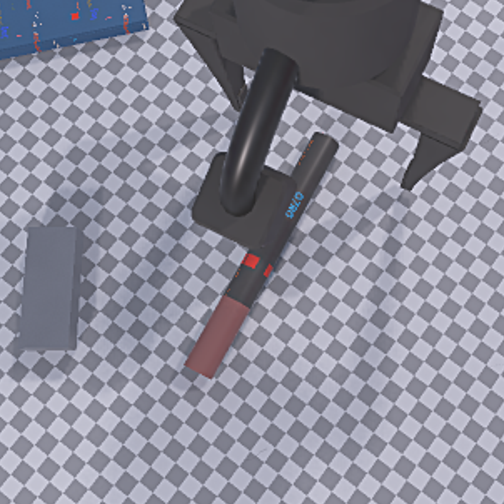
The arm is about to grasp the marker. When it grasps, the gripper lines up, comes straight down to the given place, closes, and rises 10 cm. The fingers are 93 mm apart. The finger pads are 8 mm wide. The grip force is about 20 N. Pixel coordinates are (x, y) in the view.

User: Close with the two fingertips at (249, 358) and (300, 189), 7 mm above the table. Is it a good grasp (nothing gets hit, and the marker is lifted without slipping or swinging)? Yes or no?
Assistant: No
